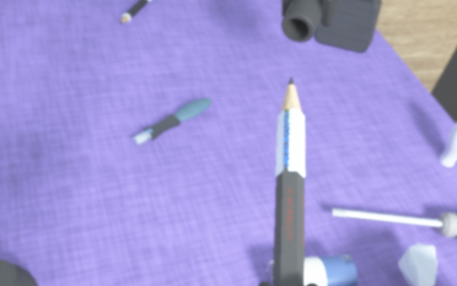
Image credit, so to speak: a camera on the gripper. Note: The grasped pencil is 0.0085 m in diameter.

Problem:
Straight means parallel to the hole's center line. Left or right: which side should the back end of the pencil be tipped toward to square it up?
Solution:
Left
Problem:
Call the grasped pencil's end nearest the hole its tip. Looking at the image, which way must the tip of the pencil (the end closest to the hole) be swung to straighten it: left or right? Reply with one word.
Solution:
right
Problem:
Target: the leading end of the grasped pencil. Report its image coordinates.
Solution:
(291, 77)
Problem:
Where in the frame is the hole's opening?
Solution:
(297, 29)
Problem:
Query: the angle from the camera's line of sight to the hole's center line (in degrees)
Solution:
39
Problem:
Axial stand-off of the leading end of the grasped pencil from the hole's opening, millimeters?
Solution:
25.5 mm
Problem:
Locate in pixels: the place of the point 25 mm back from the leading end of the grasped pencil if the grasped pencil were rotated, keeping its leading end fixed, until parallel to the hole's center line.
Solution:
(268, 130)
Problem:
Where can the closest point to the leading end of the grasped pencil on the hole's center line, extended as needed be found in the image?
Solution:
(275, 73)
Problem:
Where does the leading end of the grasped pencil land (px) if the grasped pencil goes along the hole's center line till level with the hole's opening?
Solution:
(311, 32)
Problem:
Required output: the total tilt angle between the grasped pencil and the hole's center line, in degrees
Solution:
17
